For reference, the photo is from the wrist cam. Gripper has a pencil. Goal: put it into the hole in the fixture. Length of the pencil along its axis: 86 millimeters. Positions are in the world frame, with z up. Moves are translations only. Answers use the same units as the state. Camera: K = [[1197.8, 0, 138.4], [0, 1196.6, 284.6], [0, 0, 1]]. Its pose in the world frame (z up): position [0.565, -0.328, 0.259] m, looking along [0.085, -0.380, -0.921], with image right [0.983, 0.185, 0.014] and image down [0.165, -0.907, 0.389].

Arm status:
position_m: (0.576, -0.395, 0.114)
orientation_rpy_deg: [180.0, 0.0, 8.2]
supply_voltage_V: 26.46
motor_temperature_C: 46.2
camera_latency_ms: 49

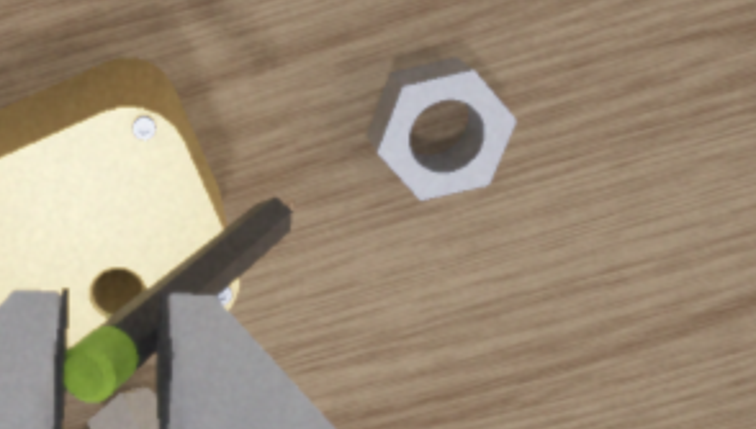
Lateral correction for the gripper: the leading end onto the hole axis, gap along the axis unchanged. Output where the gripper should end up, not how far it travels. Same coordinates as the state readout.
(0.548, -0.421, 0.114)
